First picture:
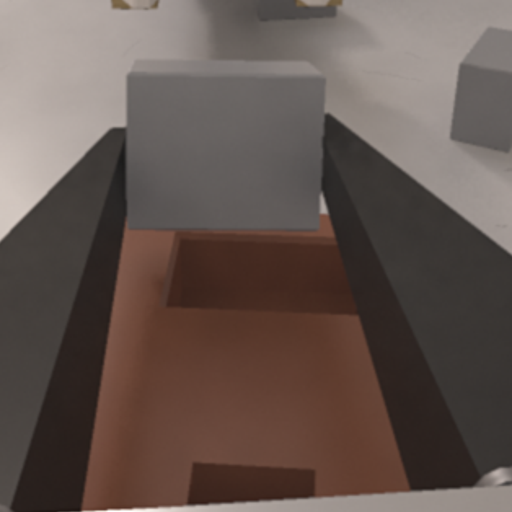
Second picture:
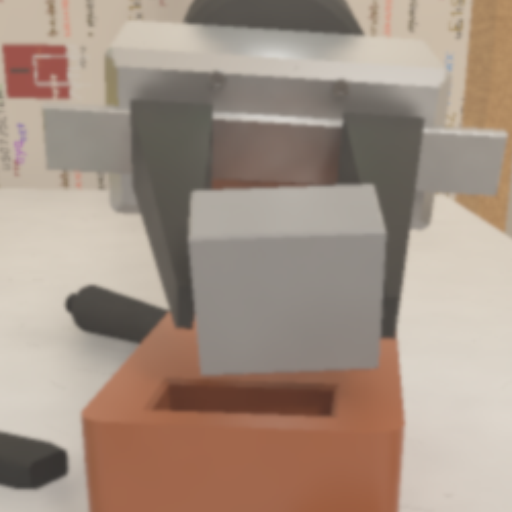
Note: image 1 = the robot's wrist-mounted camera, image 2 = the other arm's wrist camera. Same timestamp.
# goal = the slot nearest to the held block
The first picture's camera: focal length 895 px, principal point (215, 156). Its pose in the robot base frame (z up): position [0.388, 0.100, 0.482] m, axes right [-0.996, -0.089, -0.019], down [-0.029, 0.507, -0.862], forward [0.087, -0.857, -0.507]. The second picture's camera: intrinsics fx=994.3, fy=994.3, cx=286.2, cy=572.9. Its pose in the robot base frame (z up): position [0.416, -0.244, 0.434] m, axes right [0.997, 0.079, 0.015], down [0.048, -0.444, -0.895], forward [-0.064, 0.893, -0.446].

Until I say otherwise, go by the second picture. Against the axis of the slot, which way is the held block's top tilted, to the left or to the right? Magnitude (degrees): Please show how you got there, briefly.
Lower end at (287, 346)
20 mm back along its center line: (285, 254)
If it were straight, that would be at (289, 244)
The difference has a component of 3.9 px to the left
At about 5.19 px/mm, that's 3.9 / 5.19 = 0.8 mm
Its top leans asin(0.8 / 20) = 2° that way, so its lower end points to the right
So: Left, 2°
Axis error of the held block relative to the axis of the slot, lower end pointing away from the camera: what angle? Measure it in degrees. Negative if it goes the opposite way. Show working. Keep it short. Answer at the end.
If it were straight, the held block would be seen about 76° from end-on
It's seen about 59° from end-on
Its top leans 76 - 59 = 17° nearer to the camera, so its lower end points further from the camera
So: 17
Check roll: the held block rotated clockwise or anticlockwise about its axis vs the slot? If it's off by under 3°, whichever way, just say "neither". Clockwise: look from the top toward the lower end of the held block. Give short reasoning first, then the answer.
Across its lower end, its midline runs from (204, 350) to (370, 343)
Matched to the slot, that would run from (205, 344) to (370, 348)
So it's rolled about 7° anticlockwise
So: Anticlockwise
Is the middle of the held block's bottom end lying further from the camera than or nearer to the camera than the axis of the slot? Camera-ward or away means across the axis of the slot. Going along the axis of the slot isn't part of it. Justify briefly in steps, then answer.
The second picture: lower end at (287, 346), slot at (245, 396)
The first picture: lower end at (221, 215), slot at (266, 270)
Let g be the gap along the axis, d the offset away from the second picture's camera, and s the offset to the right in the second picture
s ≈ 8.7 mm
In the second picture it looks 10.0 mm out along the axis: 0.96 g + 0.28 d - 0.01 s = 10.0
In the first picture it looks 10.3 mm out along the axis: 0.79 g - 0.61 d - 0.04 s = 10.3
Solving: g = 11.3 mm, d = -2.8 mm
So: Nearer
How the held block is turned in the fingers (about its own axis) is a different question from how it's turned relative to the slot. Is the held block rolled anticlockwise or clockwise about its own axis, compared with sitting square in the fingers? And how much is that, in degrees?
Anticlockwise, 1°
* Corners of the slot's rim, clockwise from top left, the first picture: (179, 234), (358, 241), (364, 311), (165, 303)
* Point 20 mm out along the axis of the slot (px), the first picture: (267, 184)
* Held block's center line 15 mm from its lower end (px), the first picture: (222, 139)
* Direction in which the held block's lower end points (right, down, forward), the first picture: [-0.02, 0.97, 0.22]
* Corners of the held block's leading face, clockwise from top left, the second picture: (205, 326), (365, 319), (375, 368), (204, 375)
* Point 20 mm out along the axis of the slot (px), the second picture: (245, 300)
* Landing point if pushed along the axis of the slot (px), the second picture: (286, 400)
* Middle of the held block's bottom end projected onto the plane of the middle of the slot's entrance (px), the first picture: (222, 262)
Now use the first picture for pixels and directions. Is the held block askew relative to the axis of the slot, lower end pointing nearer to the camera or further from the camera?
Nearer
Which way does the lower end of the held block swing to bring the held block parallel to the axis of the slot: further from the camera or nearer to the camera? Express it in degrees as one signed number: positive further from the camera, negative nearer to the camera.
18
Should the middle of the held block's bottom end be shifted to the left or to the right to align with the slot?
Right
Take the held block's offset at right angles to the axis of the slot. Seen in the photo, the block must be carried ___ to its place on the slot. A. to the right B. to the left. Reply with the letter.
A
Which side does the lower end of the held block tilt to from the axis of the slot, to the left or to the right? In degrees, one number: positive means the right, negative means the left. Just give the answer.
-2
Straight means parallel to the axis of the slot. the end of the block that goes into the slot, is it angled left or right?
left
